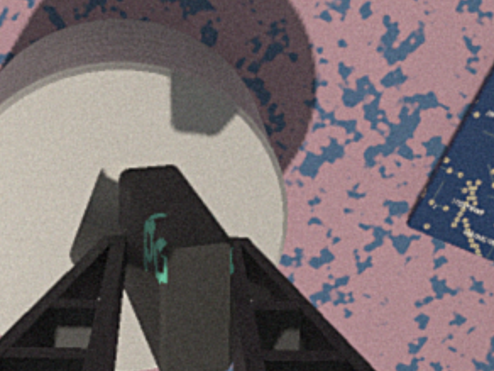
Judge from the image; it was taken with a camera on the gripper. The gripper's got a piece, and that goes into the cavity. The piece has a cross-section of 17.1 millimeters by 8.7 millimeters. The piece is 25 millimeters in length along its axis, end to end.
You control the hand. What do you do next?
Tilt the piece's rear end 11 deg to the left and 5 deg further from the camera, pivoting on its leading end. Roll it 19 deg clockwise, as seen from its rear end. Shift the piece 5 mm to the left and 11 mm further from the camera. Then push it straight in.
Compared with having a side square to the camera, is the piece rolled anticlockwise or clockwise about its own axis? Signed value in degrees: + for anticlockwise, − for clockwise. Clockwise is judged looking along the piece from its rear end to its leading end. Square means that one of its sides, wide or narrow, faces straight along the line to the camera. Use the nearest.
-27
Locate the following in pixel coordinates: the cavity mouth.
(118, 222)
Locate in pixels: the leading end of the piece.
(148, 223)
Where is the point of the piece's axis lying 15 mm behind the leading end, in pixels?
(175, 271)
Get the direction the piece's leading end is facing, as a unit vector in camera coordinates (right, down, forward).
[-0.27, -0.15, 0.95]
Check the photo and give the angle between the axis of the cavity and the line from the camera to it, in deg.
29
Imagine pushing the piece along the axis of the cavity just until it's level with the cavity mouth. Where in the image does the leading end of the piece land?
(144, 161)
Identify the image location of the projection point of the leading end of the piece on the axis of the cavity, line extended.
(118, 291)
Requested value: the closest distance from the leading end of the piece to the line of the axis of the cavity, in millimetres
12
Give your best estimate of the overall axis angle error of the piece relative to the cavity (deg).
12
